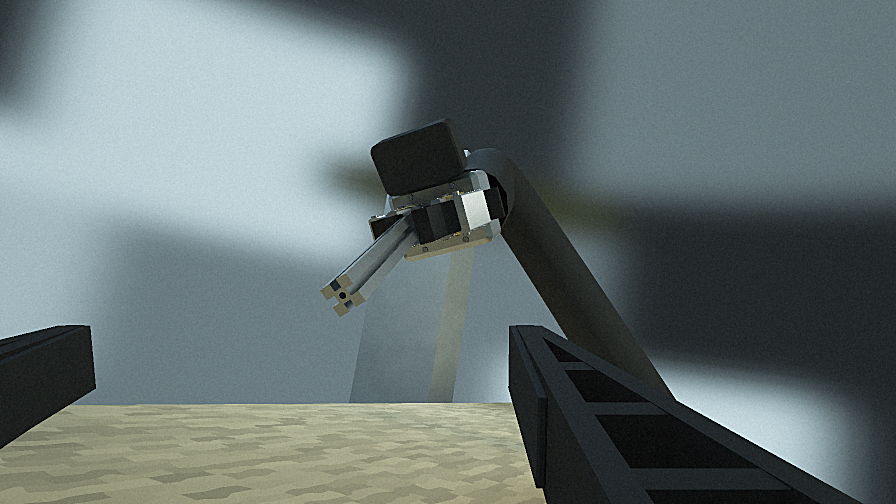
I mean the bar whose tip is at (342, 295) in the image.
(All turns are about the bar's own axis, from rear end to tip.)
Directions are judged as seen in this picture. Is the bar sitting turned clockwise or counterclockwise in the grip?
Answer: counterclockwise

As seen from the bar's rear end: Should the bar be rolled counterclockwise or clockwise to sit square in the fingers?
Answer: counterclockwise

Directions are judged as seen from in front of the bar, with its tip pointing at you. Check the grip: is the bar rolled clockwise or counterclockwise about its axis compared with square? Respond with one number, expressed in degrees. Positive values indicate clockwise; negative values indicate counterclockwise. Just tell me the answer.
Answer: -17.7
